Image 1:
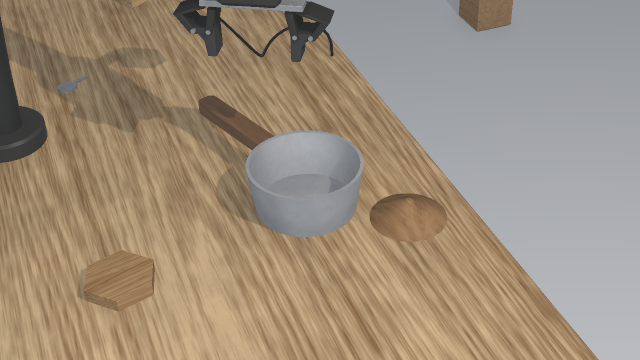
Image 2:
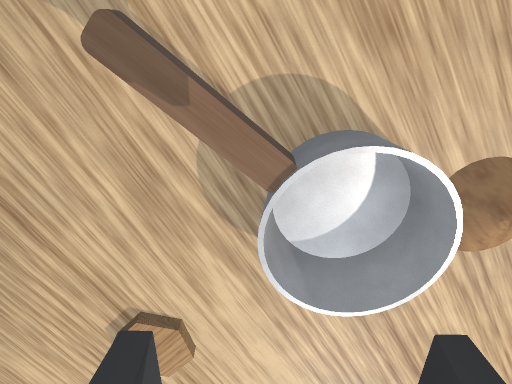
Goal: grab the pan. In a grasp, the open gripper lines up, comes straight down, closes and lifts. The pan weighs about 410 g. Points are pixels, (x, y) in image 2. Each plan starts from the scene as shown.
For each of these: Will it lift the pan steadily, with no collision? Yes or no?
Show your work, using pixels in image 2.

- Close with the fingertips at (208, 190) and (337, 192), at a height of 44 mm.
Way in: clear.
The fingers overlap it by 8 mm from their tips.
Width at the pads: 17 mm
Once gripped, the pads press on it about 20° from head-on.
Weight: about 410 g
Center of mass: (336, 206), 49 mm horizontally from the middle of where it's gripped
That's more twist than the pads can resist.
Answer: No

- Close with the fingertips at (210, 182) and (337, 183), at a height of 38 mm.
Way in: clear.
The fingers overlap it by 14 mm from their tips.
Width at the pads: 18 mm
Once gripped, the pads press on it about 20° from head-on.
Weight: about 410 g
Center of mass: (336, 206), 50 mm horizontally from the middle of where it's gripped
That's more twist than the pads can resist.
Answer: No
